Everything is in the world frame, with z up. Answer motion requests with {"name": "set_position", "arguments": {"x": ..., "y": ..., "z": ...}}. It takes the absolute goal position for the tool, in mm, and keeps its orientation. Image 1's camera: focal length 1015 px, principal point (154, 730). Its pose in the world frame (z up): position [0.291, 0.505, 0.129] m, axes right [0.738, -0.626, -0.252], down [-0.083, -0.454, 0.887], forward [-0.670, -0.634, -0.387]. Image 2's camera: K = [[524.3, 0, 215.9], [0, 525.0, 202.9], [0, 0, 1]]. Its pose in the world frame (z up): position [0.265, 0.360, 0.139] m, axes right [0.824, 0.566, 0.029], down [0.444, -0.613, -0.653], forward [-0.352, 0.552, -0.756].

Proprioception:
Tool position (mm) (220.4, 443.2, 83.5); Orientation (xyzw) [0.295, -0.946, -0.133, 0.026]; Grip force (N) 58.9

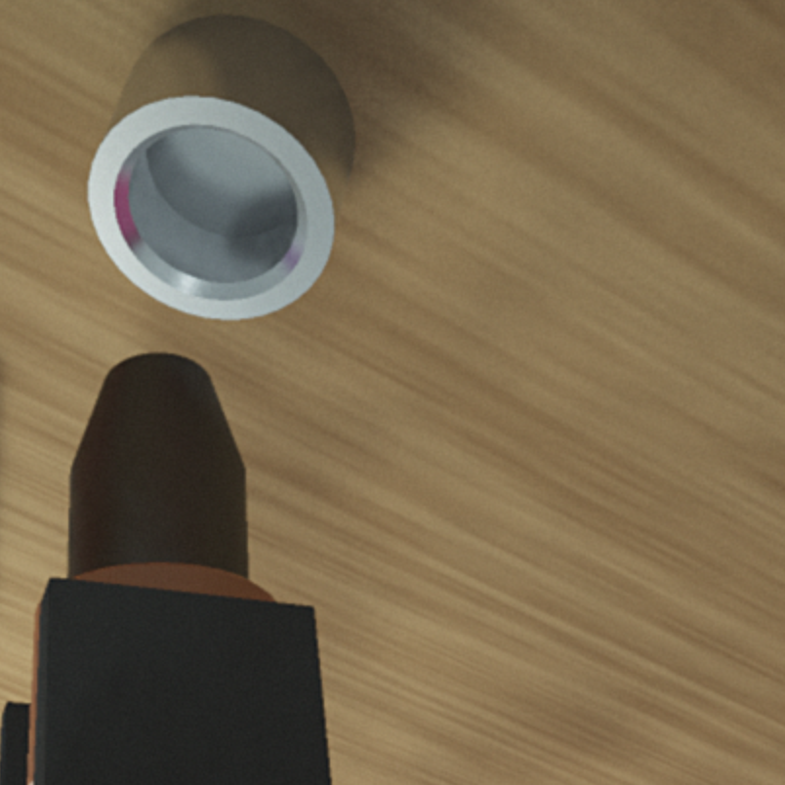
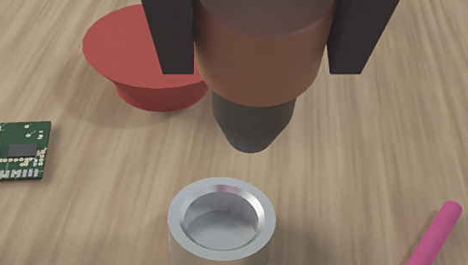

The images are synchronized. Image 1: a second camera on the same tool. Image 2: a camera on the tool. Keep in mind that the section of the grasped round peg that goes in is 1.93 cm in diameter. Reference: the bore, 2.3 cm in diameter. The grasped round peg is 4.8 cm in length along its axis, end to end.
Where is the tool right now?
(220.4, 443.2, 83.5)
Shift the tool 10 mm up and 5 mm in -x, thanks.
{"name": "set_position", "arguments": {"x": 215.4, "y": 443.2, "z": 93.5}}
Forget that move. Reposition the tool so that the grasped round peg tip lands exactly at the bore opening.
{"name": "set_position", "arguments": {"x": 215.4, "y": 440.1, "z": 49.4}}
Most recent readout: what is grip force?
58.9 N
